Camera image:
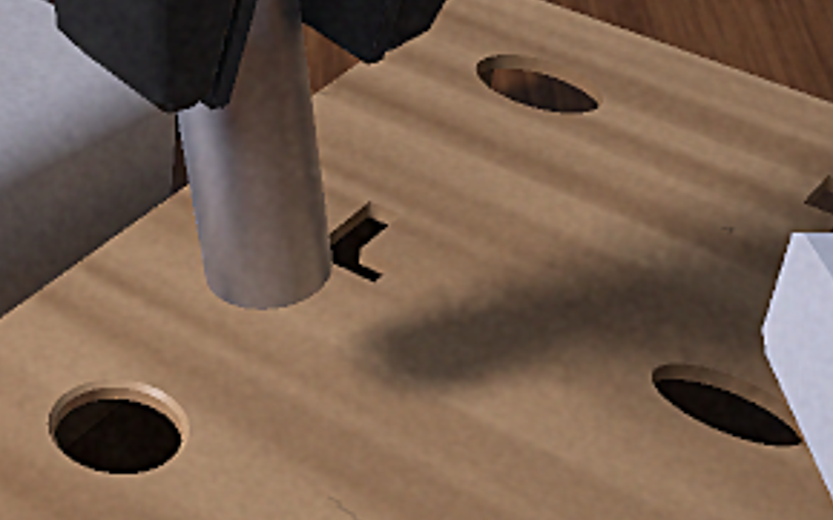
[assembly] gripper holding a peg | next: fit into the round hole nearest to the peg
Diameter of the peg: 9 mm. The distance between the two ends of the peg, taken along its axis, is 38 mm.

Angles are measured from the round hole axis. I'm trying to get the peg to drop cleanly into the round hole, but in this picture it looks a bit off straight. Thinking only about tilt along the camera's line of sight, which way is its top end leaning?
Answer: Toward the camera

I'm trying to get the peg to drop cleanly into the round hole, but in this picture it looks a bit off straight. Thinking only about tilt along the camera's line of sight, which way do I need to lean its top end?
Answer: Away from the camera

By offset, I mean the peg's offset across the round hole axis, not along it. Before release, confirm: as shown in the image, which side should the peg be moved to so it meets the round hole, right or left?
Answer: Left

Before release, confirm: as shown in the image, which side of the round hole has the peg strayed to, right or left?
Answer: Right

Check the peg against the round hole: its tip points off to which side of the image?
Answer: Right

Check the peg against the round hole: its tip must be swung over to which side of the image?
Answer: Left

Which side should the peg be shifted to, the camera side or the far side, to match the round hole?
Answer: The camera side, 4.5 mm.

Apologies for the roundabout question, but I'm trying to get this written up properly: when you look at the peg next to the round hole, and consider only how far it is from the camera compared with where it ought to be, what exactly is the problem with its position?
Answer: It's too far from the camera
